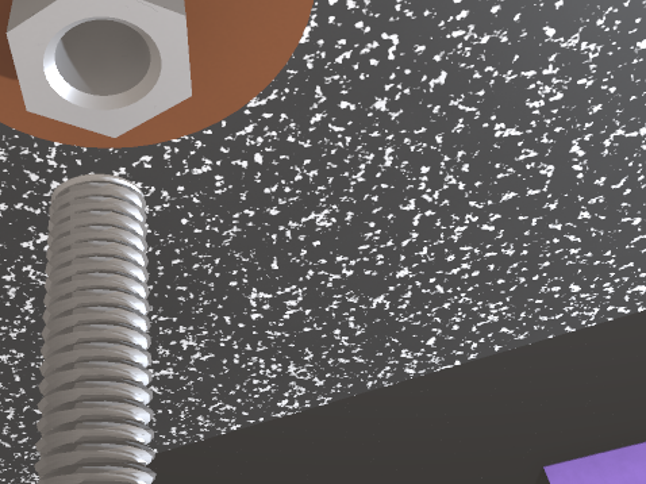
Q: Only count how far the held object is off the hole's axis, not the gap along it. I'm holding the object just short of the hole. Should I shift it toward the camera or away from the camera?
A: I should shift it toward the camera.

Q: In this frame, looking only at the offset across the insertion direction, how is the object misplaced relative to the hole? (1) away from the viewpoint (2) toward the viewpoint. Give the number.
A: 1

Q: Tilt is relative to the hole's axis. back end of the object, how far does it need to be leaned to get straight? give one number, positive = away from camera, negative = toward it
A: -10°
